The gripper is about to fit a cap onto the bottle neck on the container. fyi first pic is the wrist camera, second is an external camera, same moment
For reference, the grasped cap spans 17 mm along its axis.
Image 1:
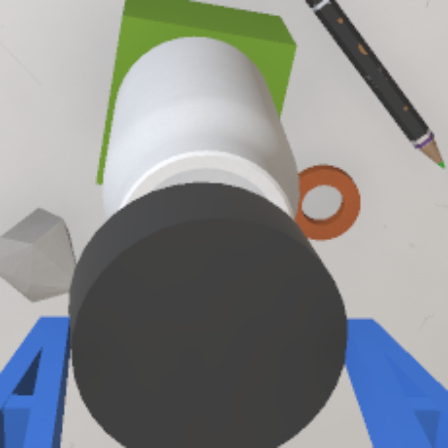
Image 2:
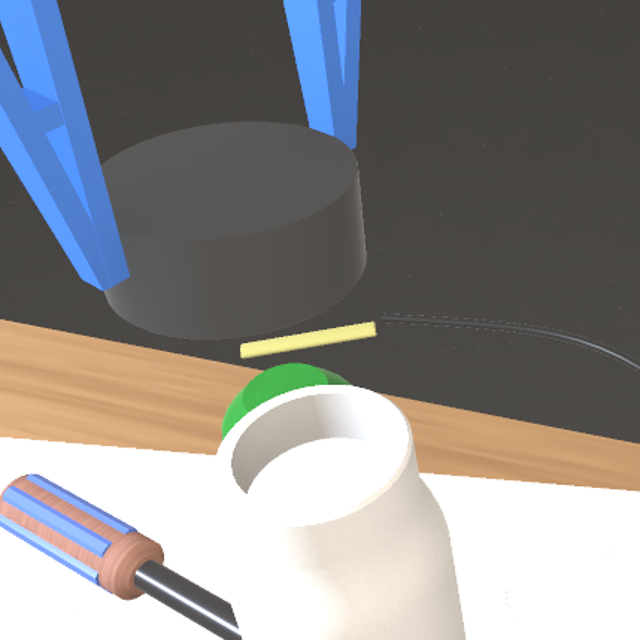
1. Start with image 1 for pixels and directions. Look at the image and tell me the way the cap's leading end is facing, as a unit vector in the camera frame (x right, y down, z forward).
[-0.07, -0.43, 0.90]

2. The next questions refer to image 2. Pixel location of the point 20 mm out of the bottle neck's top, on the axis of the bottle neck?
(292, 362)

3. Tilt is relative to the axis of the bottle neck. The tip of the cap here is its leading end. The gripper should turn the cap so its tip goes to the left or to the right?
So the tip goes to the right.

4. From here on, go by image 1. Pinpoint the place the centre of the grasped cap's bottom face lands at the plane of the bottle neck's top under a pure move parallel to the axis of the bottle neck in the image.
(190, 219)

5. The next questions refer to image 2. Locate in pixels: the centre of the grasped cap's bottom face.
(238, 269)

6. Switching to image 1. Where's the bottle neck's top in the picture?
(204, 239)

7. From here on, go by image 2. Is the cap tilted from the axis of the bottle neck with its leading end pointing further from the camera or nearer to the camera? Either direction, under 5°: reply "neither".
neither

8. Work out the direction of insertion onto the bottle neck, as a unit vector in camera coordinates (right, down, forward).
[0.07, 0.81, 0.58]

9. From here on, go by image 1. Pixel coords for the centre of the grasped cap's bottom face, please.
(195, 304)

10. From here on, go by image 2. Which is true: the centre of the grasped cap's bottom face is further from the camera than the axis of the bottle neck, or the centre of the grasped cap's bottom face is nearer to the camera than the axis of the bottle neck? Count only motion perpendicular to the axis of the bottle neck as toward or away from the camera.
Further

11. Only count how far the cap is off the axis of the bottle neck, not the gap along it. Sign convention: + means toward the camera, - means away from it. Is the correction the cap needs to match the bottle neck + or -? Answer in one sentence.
The correction is +.

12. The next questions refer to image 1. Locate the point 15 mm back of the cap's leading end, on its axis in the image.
(209, 345)

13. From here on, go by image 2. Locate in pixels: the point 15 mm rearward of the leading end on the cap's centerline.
(225, 185)

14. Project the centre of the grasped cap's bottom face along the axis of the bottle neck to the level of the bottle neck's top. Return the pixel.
(284, 448)

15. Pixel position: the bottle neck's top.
(313, 447)

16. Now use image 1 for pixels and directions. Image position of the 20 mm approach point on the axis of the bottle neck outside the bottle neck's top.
(208, 280)

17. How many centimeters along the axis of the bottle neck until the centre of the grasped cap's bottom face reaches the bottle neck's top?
4.0 cm

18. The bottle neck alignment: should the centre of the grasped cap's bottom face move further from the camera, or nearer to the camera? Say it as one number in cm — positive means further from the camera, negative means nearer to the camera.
0.5

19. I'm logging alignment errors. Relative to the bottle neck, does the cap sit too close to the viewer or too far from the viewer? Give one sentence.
It sits too close to the viewer.
